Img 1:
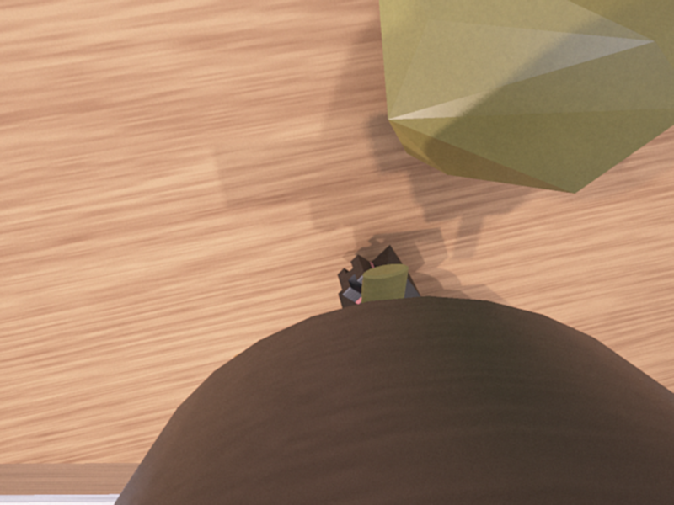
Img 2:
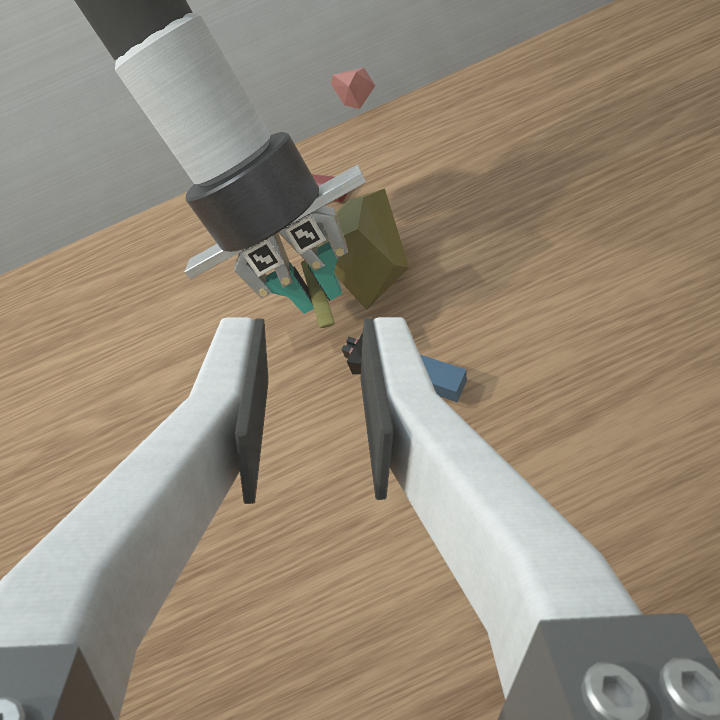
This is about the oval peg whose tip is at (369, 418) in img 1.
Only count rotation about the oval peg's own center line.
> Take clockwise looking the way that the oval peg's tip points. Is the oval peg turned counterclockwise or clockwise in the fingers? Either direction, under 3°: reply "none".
counterclockwise
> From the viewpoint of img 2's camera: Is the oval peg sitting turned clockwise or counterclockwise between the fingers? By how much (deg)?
clockwise, 17°
